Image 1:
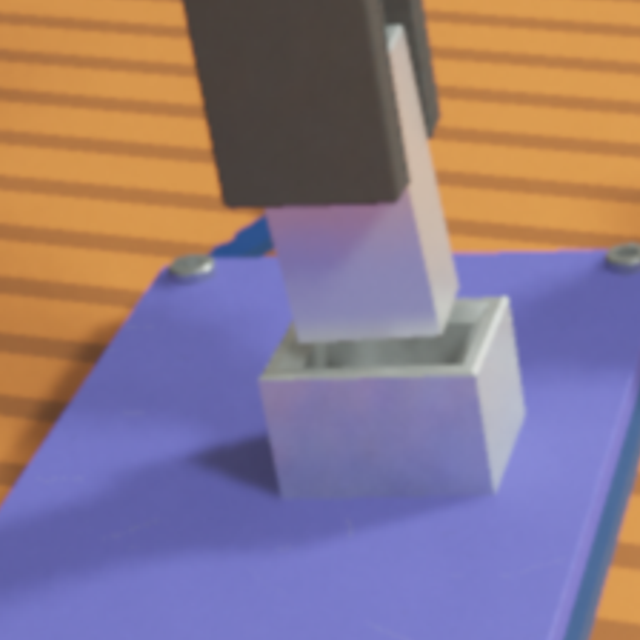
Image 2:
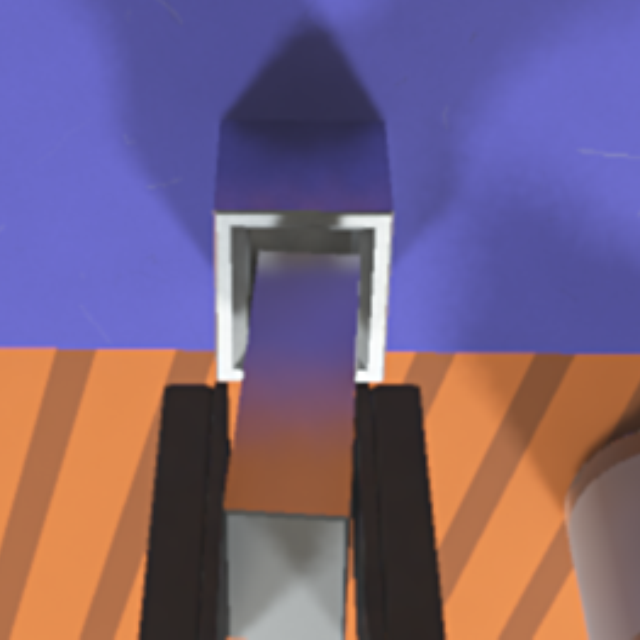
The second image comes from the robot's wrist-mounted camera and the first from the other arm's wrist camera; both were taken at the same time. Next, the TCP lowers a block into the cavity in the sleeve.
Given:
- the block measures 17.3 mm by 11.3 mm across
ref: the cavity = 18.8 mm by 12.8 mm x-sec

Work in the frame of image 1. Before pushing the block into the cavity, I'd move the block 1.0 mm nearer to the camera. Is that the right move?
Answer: No. Tilt the block's rear end 3° to the right and 3° further from the camera, pivoting on its tip. Then make that move, and guide it straight in.
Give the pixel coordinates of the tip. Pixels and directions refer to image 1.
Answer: (380, 316)
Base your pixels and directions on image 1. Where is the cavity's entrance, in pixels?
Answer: (385, 335)
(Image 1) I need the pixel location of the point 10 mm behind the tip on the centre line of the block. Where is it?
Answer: (363, 245)
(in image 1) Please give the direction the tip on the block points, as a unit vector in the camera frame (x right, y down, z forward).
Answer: [0.07, 0.83, 0.56]
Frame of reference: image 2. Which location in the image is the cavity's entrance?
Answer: (301, 300)
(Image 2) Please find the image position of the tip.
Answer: (309, 310)
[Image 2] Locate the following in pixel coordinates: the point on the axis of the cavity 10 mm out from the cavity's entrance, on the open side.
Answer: (302, 366)
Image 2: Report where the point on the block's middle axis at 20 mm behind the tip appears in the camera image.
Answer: (297, 448)
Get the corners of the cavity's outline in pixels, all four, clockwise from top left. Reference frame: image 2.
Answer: (246, 237), (360, 238), (354, 360), (246, 359)
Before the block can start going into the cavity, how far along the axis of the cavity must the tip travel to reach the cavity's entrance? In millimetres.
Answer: 2.1 mm
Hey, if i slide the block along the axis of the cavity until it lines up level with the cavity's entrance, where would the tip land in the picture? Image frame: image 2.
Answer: (309, 297)
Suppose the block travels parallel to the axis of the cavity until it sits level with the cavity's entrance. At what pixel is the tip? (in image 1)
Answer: (383, 332)
